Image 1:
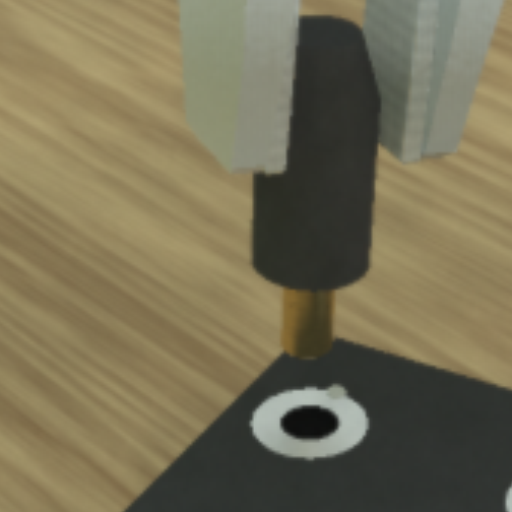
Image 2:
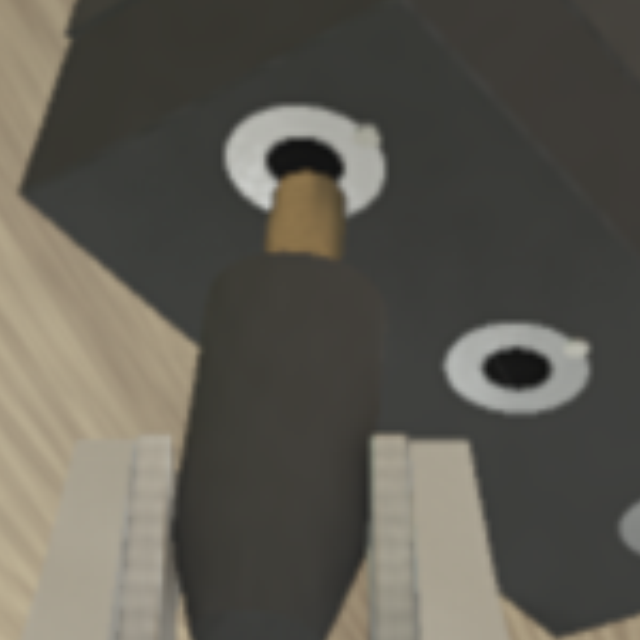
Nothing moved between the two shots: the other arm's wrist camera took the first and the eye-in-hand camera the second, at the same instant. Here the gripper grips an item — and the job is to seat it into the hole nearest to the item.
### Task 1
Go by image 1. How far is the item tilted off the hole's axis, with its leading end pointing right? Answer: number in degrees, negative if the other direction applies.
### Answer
-2
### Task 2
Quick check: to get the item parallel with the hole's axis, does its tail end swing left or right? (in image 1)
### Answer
Left
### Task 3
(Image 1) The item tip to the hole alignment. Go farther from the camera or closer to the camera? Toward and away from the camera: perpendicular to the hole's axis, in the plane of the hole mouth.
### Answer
Closer
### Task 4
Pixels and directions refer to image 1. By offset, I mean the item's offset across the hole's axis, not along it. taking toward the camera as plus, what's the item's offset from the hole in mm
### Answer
-4 mm
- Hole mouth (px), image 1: (309, 422)
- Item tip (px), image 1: (306, 349)
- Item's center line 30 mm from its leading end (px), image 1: (318, 92)
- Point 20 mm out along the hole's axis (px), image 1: (310, 260)
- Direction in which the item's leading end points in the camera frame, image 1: [-0.06, 0.87, 0.49]
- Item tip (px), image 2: (310, 191)
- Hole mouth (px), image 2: (305, 164)
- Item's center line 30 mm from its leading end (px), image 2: (267, 548)
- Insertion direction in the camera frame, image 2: [0.14, -0.65, 0.74]
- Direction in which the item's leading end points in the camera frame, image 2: [0.10, -0.67, 0.74]
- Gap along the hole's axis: 7 mm
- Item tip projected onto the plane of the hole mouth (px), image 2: (321, 129)
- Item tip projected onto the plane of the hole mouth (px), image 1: (306, 400)
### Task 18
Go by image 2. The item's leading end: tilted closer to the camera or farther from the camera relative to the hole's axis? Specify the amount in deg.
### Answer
0°
